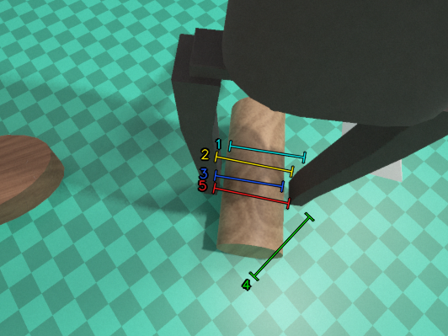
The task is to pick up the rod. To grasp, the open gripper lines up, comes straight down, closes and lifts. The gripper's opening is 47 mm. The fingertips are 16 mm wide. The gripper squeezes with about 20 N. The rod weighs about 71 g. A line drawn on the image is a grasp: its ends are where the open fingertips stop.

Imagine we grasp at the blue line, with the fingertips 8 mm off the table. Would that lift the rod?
Yes.
